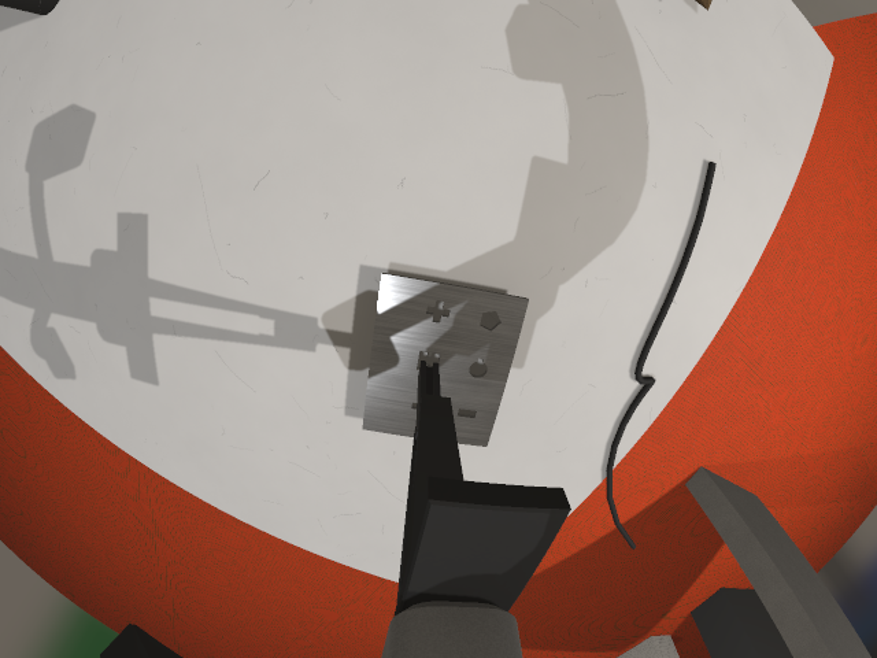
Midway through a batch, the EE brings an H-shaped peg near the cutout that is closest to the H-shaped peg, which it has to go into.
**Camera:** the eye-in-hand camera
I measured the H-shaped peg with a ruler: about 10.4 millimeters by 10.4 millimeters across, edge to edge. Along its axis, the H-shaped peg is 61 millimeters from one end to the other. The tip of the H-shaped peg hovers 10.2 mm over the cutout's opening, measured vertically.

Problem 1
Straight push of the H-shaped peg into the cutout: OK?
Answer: Yes. It's lined up and straight, so guide it straight in.

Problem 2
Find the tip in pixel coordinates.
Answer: [428, 369]

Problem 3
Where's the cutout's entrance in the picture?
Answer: [428, 362]

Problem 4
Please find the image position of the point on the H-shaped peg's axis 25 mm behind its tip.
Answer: [428, 391]

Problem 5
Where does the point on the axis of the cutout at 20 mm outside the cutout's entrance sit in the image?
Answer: [428, 377]

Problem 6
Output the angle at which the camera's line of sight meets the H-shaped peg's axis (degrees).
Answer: 27°

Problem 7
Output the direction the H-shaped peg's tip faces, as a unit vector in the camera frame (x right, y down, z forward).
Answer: [-0.01, -0.36, 0.93]

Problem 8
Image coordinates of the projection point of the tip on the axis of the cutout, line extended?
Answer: [428, 369]

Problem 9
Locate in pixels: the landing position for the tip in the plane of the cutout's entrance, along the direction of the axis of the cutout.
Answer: [428, 362]
